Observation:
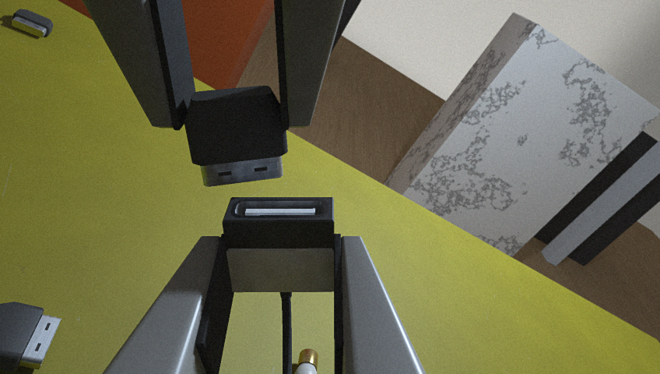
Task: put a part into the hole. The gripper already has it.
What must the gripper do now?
Turn the part 13° clockwise, as seen from its tail end. Shift the part 8.8 mm to the right and 16.8 mm nearer to the camera. Then guide it straight in.
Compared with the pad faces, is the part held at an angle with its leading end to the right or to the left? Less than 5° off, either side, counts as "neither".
neither
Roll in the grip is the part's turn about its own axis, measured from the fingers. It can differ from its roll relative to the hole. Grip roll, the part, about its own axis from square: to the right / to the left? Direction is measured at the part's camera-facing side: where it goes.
Right
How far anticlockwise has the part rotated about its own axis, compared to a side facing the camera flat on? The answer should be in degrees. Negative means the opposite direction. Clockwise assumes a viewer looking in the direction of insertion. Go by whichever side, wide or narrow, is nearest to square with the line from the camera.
0
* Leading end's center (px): [243, 177]
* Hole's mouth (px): [280, 208]
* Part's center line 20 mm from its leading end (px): [234, 110]
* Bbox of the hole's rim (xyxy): [233, 201, 324, 215]
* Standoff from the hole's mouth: 0.4 mm
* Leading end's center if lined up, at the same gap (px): [280, 206]
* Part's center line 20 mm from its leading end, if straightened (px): [236, 110]
